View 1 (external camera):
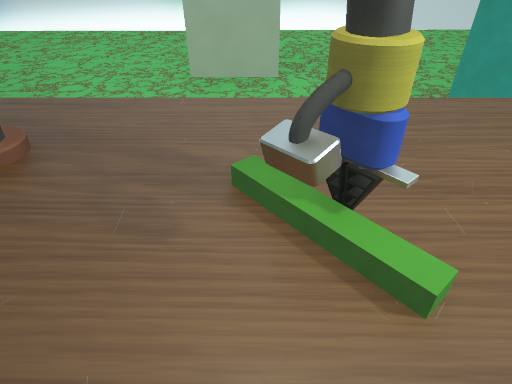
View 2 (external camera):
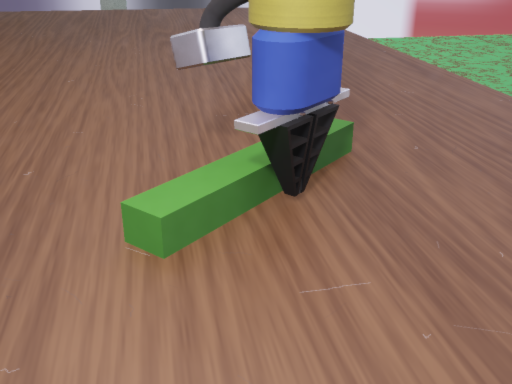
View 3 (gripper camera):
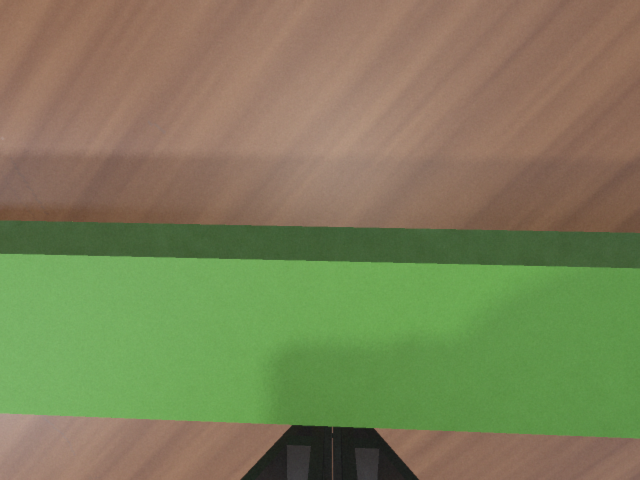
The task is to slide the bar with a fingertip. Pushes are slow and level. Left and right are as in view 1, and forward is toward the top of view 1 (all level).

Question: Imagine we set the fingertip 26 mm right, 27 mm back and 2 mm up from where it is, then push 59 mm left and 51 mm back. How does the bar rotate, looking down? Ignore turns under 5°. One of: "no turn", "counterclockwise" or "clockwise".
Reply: clockwise
